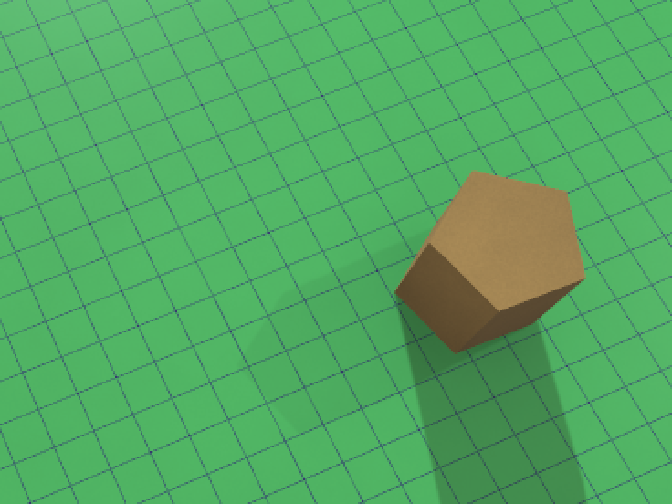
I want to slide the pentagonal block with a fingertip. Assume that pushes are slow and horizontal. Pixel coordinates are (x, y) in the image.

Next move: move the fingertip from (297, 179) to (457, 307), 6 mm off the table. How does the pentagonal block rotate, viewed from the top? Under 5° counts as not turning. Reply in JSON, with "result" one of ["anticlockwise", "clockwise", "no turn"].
{"result": "anticlockwise"}
